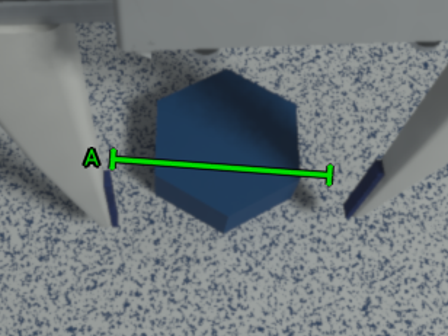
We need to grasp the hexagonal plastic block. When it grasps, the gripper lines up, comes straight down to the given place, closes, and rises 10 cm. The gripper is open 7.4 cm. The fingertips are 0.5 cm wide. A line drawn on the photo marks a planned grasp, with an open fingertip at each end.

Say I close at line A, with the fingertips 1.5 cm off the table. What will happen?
It's held firmly, and lifts cleanly.
